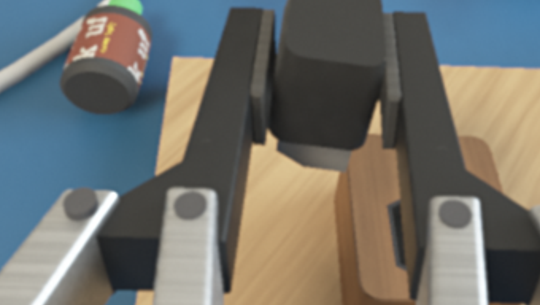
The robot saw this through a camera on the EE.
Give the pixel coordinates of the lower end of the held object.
(312, 128)

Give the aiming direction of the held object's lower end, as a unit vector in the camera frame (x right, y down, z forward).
[-0.16, 0.76, 0.63]

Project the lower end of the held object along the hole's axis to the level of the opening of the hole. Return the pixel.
(298, 222)

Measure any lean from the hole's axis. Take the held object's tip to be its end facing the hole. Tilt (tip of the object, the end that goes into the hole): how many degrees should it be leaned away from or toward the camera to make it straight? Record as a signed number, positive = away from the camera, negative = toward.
3.6°

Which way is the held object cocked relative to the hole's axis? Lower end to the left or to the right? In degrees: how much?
2.6° left

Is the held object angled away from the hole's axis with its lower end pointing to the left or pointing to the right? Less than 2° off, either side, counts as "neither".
left

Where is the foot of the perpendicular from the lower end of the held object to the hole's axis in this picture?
(459, 143)

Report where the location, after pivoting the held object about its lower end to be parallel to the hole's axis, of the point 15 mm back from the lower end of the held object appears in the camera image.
(319, 80)

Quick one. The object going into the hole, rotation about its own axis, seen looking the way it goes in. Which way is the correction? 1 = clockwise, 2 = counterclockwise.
2

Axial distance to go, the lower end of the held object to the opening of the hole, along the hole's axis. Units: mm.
36.9 mm

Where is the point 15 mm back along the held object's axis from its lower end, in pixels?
(323, 77)

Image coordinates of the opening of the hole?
(424, 234)

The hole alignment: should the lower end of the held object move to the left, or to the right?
right
